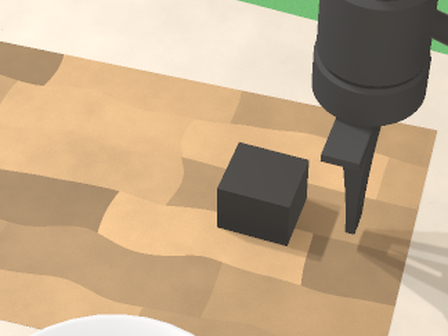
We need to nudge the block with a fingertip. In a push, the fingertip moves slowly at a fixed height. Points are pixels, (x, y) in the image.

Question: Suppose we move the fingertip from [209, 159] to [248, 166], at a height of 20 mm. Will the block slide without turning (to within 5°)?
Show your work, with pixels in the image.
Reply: In the image, it goes mostly right.
The center of mass is at [263, 193].
The push's line passes above the center of mass.
Pushing right, above the center of mass, turns it clockwise.
Answer: No
